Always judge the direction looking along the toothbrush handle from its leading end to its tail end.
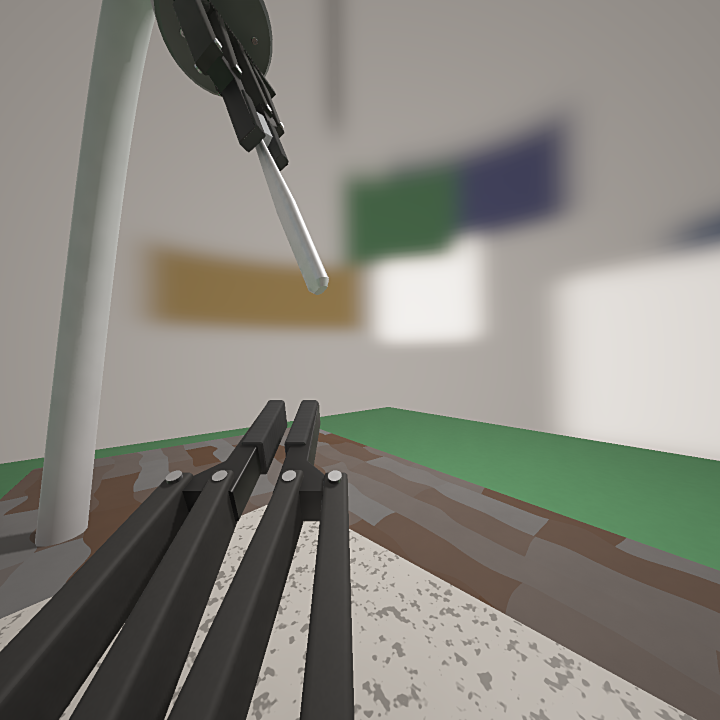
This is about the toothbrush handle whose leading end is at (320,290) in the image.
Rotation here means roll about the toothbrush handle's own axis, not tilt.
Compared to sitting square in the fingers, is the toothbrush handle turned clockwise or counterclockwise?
counterclockwise
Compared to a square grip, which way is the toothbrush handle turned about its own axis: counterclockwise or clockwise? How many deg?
counterclockwise, 19°
